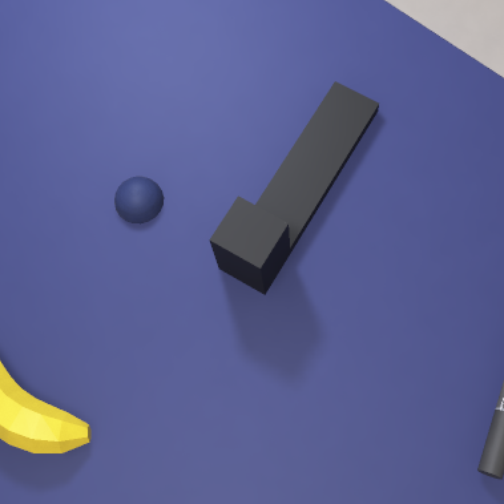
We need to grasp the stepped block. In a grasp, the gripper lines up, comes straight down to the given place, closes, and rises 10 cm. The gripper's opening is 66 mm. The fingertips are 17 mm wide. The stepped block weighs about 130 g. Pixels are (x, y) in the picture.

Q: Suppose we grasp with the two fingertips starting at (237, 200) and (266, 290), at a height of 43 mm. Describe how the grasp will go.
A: It's held firmly, and lifts cleanly.
